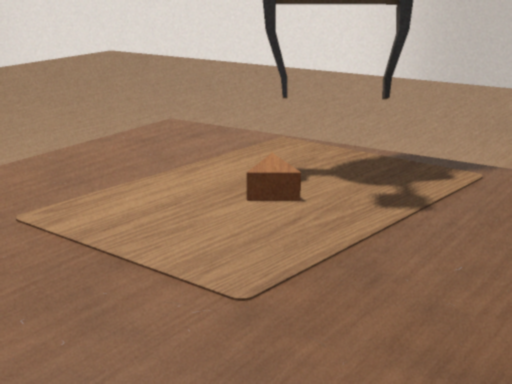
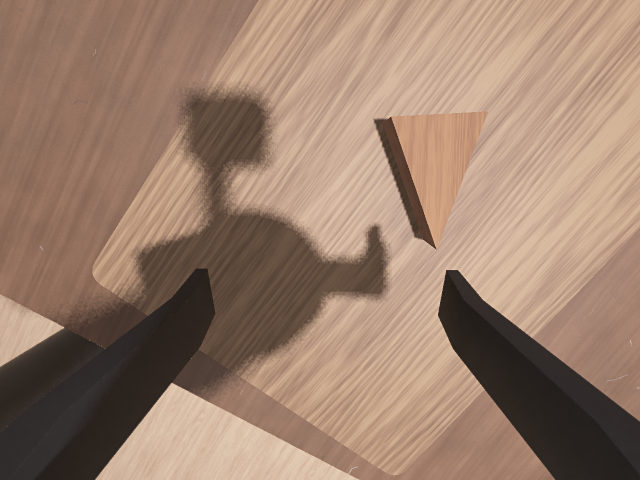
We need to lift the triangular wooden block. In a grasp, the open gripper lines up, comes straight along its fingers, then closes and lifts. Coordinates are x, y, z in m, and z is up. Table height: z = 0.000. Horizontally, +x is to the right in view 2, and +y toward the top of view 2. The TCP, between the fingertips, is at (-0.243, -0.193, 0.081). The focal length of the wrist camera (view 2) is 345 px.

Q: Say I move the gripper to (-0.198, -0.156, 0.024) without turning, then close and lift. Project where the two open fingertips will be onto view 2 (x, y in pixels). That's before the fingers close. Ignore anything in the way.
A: (323, 192) and (496, 192)

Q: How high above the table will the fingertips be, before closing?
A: 0.024 m

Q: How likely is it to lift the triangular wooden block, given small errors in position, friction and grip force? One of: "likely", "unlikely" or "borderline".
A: borderline

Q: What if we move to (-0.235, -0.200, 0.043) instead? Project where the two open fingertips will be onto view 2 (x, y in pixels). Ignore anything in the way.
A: (252, 280) and (432, 281)

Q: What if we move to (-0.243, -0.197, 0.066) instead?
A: (223, 290) and (430, 292)

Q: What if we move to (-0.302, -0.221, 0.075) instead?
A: (88, 347) and (297, 349)

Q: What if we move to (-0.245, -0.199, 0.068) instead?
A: (219, 294) and (428, 296)

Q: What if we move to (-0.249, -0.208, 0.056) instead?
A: (218, 303) and (410, 304)

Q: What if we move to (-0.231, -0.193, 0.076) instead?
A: (244, 288) and (468, 289)

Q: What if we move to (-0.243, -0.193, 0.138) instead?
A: (135, 374) and (519, 378)
